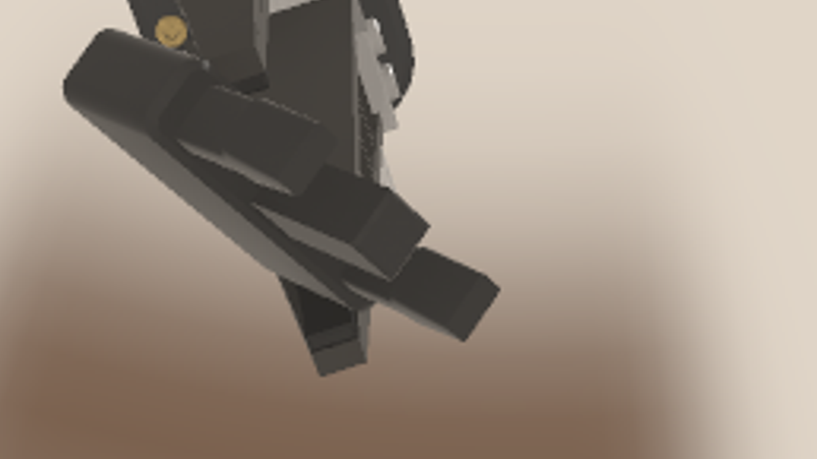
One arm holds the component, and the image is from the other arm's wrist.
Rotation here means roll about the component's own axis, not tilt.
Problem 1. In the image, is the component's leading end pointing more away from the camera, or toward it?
toward
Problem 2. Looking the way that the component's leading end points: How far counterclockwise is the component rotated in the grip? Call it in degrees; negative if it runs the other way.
-27
